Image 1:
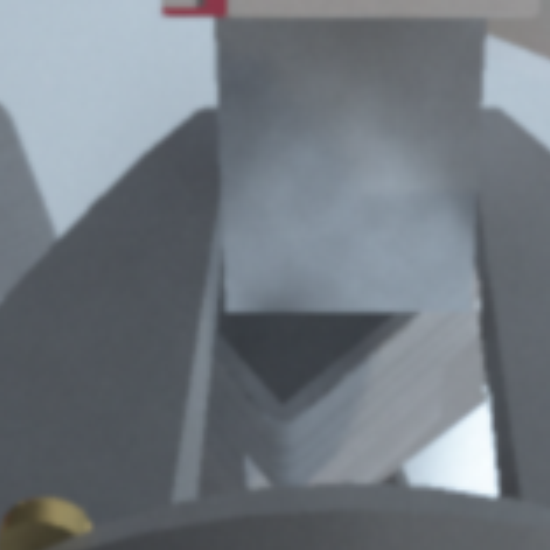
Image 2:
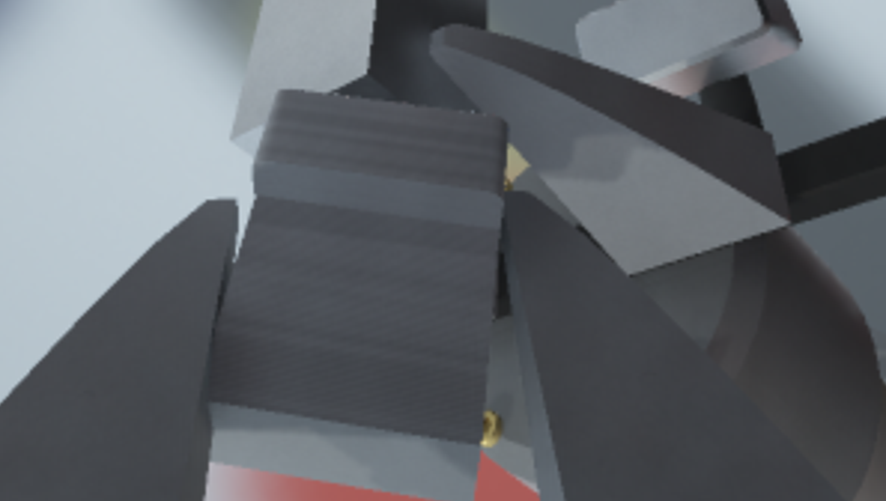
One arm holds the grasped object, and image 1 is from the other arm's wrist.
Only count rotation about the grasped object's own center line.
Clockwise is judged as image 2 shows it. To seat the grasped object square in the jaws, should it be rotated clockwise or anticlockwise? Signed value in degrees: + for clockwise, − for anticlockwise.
0
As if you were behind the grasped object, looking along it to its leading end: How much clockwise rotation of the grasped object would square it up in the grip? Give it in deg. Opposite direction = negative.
0
